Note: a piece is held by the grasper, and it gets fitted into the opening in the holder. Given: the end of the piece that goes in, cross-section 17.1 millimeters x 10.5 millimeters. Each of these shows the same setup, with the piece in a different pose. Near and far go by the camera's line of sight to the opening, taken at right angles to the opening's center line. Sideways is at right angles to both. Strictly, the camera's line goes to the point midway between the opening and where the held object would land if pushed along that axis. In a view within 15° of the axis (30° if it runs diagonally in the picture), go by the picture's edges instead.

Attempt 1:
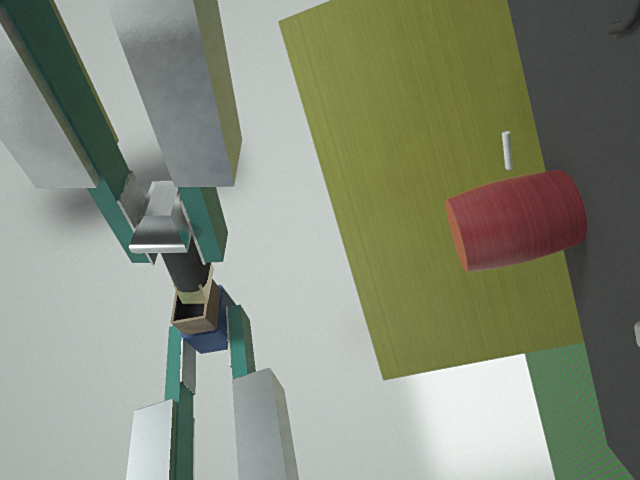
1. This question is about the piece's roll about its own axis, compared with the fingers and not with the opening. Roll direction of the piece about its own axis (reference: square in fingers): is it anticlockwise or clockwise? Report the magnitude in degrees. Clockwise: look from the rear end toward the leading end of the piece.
0 degrees
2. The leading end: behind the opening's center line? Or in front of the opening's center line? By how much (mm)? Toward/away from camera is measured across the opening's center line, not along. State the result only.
8.8 mm in front
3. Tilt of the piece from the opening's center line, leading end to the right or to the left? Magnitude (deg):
10 degrees left
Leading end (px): [199, 286]
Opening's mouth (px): [190, 298]

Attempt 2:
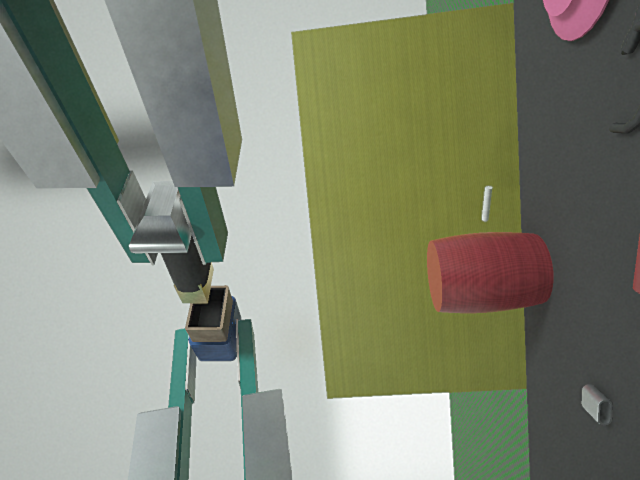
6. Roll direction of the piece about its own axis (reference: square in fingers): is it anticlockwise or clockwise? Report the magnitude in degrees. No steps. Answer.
0 degrees
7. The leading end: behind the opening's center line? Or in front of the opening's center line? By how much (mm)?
0.0 mm
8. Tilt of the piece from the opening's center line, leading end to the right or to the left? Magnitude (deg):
0 degrees
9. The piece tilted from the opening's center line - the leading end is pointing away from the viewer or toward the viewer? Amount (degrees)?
0 degrees
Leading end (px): [199, 286]
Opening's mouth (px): [207, 306]

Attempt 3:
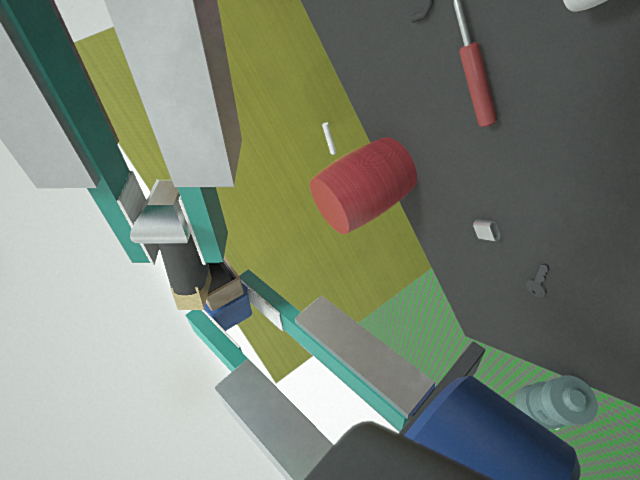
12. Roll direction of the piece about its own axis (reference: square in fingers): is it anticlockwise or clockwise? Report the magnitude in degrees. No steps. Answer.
0 degrees
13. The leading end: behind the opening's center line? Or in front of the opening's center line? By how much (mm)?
10.3 mm in front
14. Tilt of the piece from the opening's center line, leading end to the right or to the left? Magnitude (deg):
5 degrees left
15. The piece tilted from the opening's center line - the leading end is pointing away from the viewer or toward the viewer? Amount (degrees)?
7 degrees toward
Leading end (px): [195, 294]
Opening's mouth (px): [211, 270]

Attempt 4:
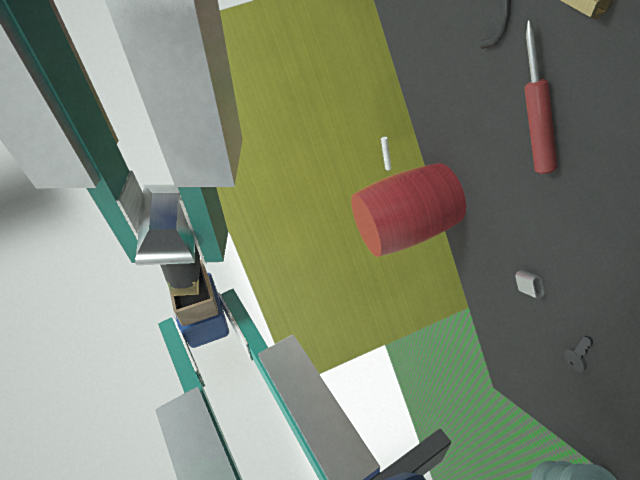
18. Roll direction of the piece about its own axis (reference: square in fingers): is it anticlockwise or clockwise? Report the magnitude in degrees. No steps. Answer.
6 degrees anticlockwise
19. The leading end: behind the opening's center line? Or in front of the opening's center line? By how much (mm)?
2.4 mm behind
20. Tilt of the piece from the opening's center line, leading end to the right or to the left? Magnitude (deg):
2 degrees left
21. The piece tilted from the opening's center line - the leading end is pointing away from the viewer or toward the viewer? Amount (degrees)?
12 degrees away
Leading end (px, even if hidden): [186, 277]
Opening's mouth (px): [188, 284]

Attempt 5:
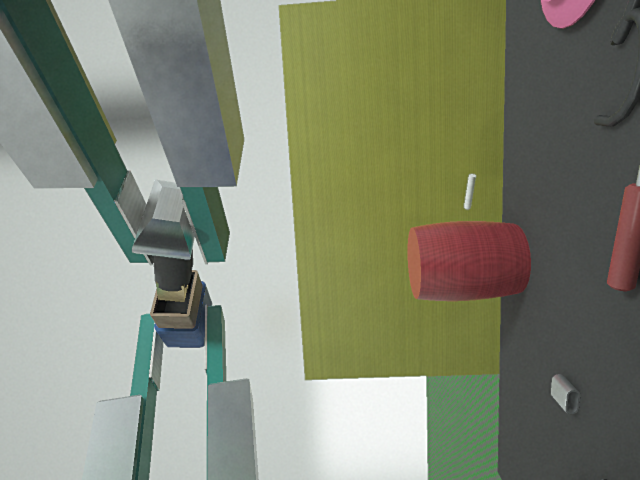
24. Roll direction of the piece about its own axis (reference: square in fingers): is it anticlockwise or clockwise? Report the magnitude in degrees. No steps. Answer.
0 degrees
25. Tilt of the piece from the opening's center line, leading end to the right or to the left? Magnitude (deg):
10 degrees left
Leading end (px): [175, 284]
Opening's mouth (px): [174, 292]

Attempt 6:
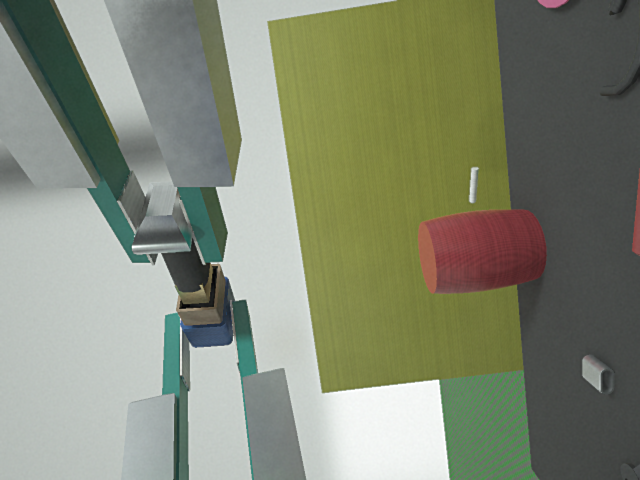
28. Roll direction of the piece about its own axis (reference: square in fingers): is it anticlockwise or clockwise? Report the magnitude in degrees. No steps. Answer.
4 degrees anticlockwise
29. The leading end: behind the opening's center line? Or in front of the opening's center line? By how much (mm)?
0.2 mm in front
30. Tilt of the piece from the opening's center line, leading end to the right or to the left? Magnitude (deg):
0 degrees
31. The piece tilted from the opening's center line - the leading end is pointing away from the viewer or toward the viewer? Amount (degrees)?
0 degrees
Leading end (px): [199, 286]
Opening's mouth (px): [199, 286]
